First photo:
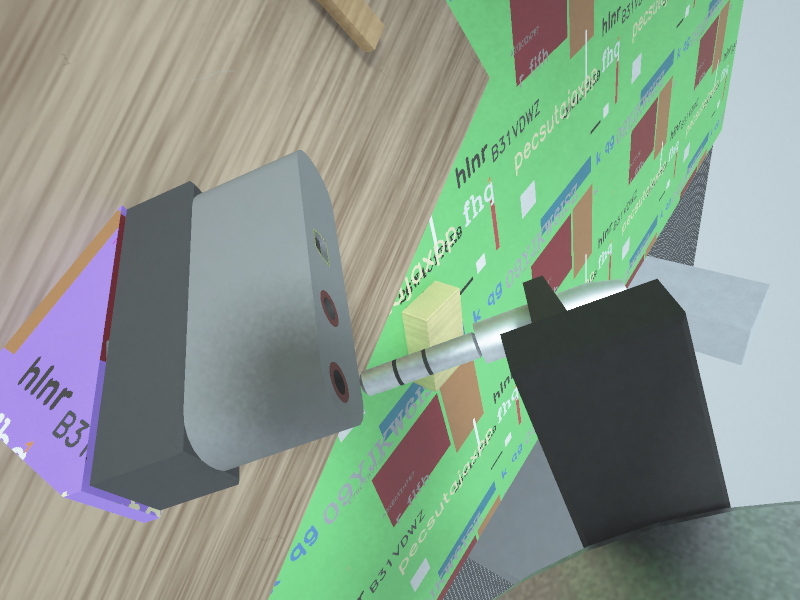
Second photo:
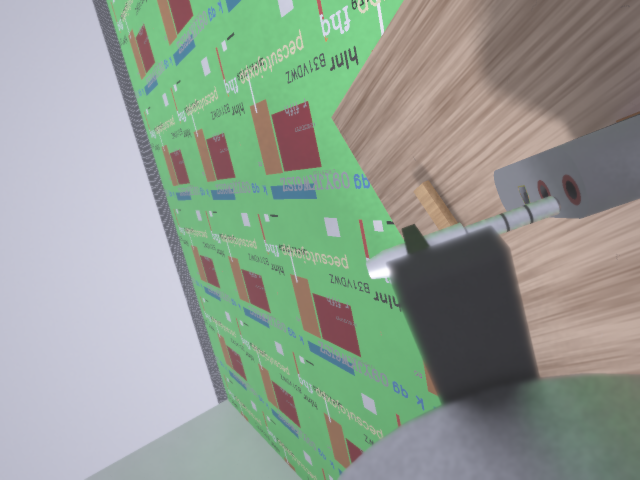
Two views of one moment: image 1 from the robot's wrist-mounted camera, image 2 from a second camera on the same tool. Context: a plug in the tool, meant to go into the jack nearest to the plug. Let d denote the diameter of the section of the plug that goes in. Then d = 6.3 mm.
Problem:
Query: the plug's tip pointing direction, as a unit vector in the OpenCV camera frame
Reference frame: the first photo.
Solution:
[-0.92, 0.35, 0.19]

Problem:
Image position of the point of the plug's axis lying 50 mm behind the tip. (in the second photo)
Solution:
[407, 256]

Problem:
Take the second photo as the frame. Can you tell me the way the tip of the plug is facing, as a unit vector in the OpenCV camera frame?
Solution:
[0.92, -0.35, -0.19]

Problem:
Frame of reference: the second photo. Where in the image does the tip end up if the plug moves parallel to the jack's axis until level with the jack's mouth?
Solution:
[579, 195]

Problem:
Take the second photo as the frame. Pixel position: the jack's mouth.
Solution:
[571, 189]

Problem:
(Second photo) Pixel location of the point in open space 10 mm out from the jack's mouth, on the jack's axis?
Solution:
[540, 201]

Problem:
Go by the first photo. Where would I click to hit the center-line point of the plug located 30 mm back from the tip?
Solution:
[480, 343]

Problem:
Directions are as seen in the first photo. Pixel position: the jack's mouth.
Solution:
[339, 382]

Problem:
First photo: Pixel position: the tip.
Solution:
[363, 384]

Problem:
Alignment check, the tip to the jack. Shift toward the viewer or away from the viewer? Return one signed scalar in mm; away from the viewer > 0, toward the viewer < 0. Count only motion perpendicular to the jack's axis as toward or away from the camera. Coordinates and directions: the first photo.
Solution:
4.2

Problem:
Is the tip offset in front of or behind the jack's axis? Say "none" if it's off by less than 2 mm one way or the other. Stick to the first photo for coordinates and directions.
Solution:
in front

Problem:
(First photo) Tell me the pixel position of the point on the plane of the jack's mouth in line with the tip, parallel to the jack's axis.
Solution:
[337, 393]

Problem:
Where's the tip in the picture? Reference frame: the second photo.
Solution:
[557, 203]

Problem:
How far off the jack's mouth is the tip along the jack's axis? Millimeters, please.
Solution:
7.0 mm

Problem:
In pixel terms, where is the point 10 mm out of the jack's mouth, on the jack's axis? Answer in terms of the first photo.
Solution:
[375, 369]
